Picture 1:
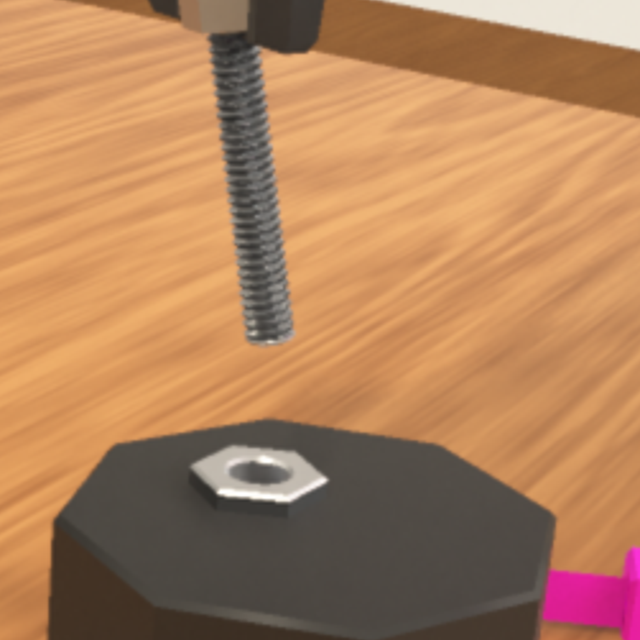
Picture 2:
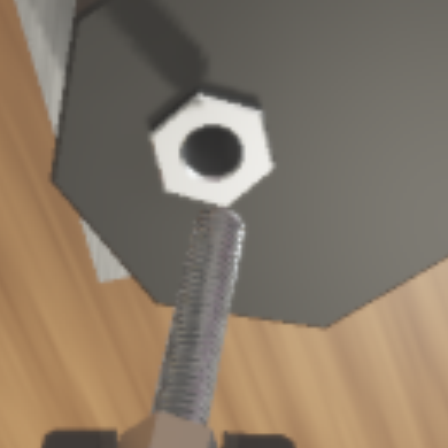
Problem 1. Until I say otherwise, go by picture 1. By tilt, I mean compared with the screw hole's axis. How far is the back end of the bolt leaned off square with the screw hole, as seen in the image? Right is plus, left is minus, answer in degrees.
-11°
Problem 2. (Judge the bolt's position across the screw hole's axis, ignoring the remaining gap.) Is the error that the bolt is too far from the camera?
No
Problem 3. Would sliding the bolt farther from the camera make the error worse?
No
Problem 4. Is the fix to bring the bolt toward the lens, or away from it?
Away from the lens, 1.0 mm.
